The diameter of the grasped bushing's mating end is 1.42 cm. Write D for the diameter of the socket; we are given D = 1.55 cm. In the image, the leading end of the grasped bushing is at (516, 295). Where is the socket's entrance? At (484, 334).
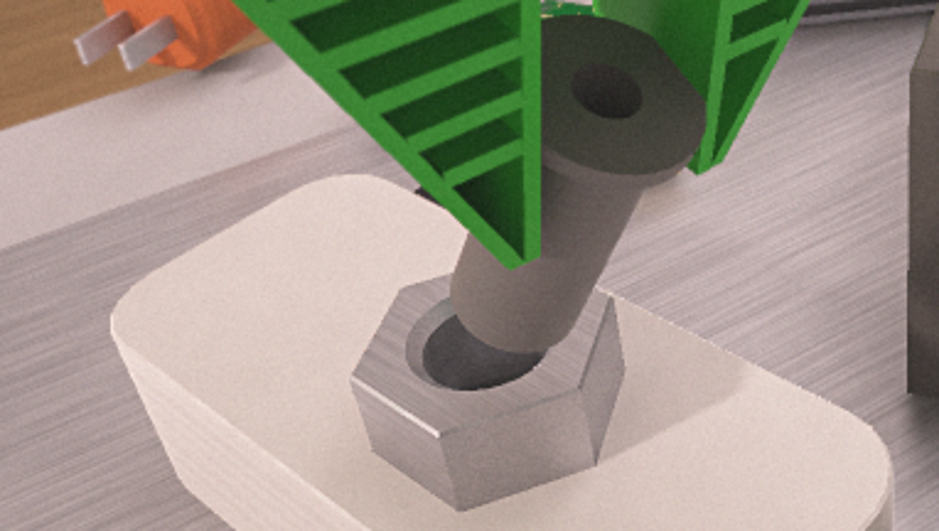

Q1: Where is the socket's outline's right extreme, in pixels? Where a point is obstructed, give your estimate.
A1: (548, 318)
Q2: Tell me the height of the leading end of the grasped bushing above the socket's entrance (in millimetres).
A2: 12.7
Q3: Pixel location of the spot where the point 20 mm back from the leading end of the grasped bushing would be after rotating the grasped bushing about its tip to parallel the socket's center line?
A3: (481, 141)
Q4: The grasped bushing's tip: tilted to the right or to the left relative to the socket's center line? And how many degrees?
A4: 20° left
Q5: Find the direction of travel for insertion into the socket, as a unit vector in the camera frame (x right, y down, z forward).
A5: [0.07, 0.84, 0.54]
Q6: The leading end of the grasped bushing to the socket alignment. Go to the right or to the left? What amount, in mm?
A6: 4.4 mm left
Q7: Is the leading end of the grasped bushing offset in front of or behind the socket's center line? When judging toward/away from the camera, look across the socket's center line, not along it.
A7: in front
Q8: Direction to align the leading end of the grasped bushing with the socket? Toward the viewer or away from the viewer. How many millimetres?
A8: 10.1 mm away
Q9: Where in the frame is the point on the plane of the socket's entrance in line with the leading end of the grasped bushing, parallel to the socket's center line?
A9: (534, 380)
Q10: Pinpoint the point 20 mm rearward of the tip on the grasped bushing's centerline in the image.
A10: (566, 182)
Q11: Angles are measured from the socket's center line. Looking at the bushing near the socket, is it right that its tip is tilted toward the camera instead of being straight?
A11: No
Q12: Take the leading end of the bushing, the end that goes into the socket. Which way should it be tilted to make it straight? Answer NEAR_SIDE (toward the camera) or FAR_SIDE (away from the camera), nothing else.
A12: NEAR_SIDE
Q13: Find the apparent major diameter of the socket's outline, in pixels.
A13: 133
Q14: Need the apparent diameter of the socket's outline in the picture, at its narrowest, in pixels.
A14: 83
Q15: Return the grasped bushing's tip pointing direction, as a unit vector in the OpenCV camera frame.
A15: [-0.37, 0.64, 0.68]
